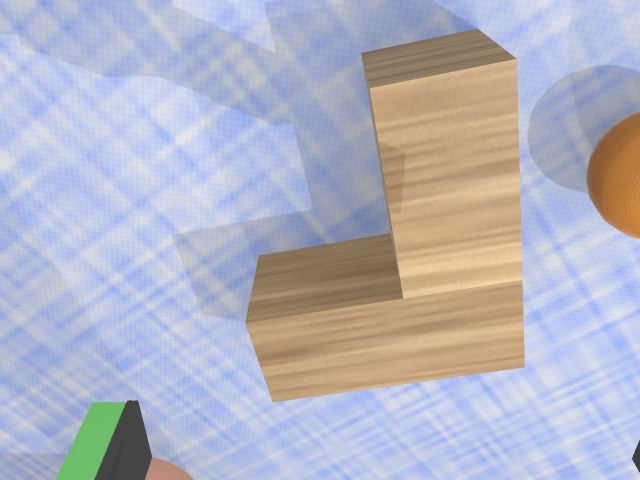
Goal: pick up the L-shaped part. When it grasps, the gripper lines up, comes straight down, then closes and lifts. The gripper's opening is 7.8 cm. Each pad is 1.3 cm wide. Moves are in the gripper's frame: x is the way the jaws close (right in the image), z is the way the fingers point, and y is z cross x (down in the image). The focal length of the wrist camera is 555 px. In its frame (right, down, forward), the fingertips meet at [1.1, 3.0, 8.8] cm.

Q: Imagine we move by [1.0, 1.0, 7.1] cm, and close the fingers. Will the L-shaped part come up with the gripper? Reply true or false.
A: true
